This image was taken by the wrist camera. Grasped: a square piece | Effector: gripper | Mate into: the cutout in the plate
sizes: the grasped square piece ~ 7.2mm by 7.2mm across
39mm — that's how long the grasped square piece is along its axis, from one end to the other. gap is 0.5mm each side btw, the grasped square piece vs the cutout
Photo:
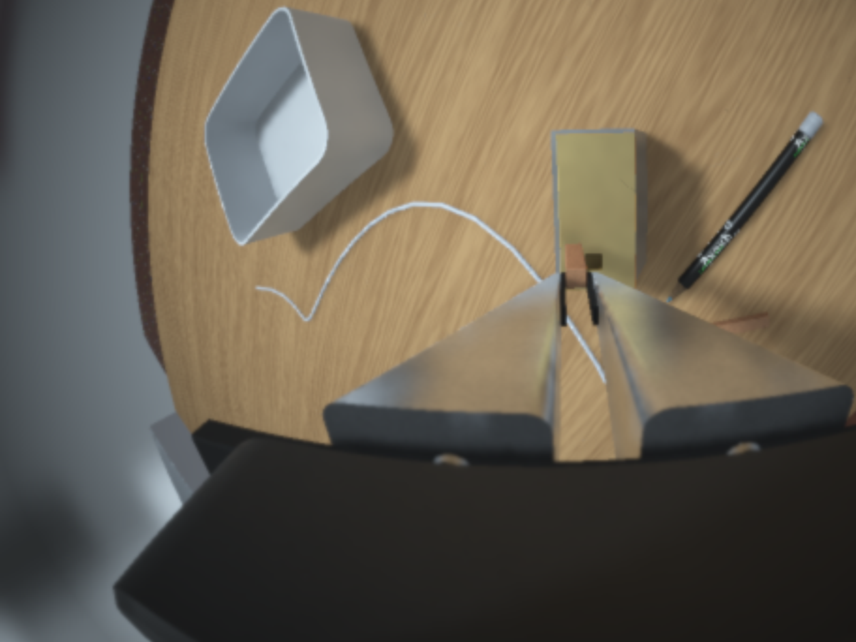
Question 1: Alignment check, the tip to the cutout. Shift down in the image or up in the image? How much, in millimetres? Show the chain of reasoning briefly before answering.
Tip at (573,251), cutout at (593,262)
Gap along the axis ≈ 8.2 mm
Pushed straight in, it lands at (573,247)
Its miss has a component of 14.5 px up in the image
Scale that way ≈ 2.16 px/mm
Offset = 14.5 / 2.16 = 6.7 mm
Final answer: 6.7 mm down
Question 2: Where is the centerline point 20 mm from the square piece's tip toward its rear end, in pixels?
(574,263)
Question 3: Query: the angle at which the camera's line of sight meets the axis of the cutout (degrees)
15
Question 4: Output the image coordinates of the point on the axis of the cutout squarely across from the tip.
(594,266)
